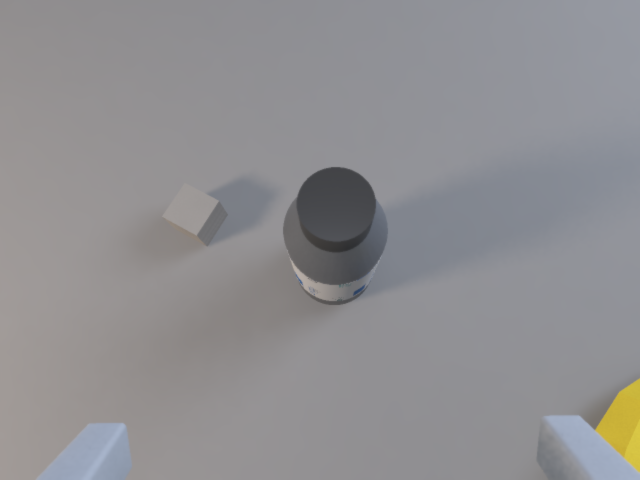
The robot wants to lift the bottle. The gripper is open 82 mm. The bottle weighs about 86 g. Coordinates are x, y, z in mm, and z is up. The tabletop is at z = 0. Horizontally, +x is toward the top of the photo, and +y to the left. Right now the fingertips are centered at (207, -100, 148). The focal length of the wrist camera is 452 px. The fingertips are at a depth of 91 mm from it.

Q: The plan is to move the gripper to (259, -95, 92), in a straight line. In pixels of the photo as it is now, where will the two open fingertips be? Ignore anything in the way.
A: (201, 260) and (434, 255)

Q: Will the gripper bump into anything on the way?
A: No.

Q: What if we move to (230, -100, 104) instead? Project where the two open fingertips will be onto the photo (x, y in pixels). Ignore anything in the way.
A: (198, 342) and (465, 337)
